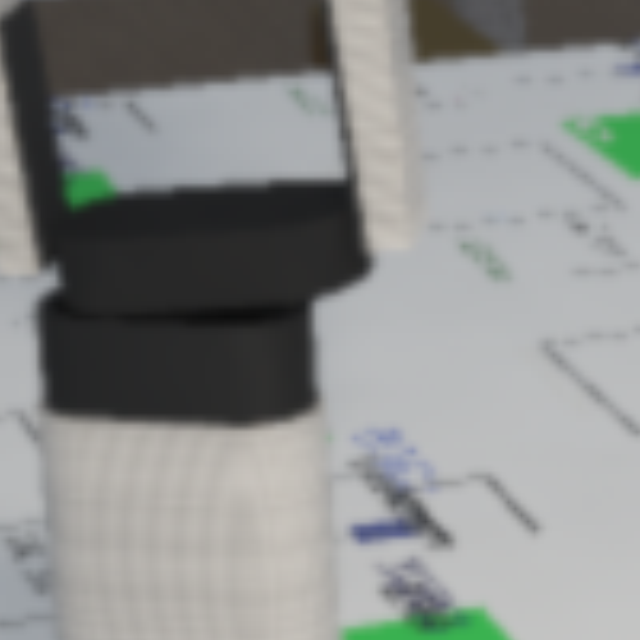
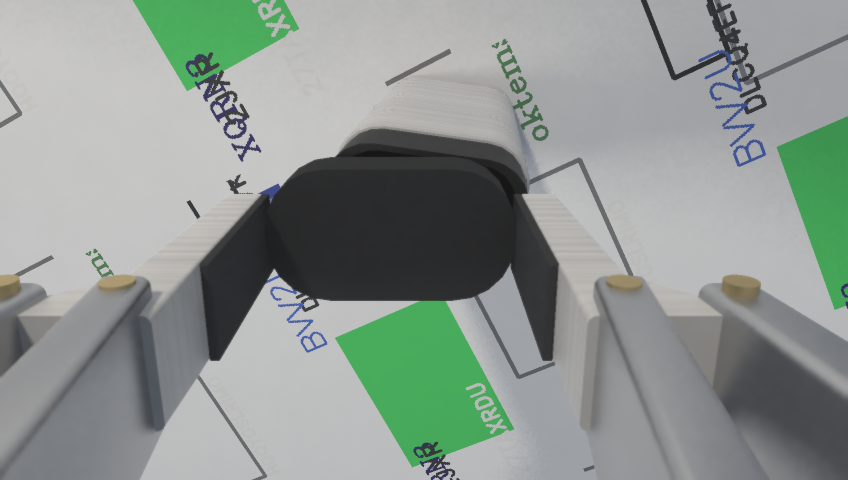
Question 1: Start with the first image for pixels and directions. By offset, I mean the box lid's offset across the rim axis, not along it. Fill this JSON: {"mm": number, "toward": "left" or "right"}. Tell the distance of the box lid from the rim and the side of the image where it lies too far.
{"mm": 7.6, "toward": "right"}
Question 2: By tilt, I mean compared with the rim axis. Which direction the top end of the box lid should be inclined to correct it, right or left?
It should be inclined to the right.
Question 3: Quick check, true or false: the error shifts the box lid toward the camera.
False
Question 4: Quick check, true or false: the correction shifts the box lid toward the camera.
True
